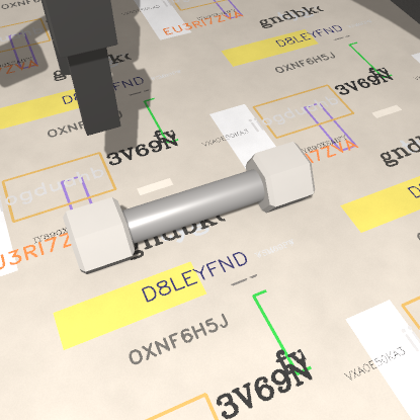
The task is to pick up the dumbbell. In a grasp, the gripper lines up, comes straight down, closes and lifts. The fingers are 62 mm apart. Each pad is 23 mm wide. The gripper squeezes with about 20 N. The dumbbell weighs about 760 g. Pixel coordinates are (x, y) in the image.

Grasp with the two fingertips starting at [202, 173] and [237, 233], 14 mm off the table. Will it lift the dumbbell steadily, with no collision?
Yes
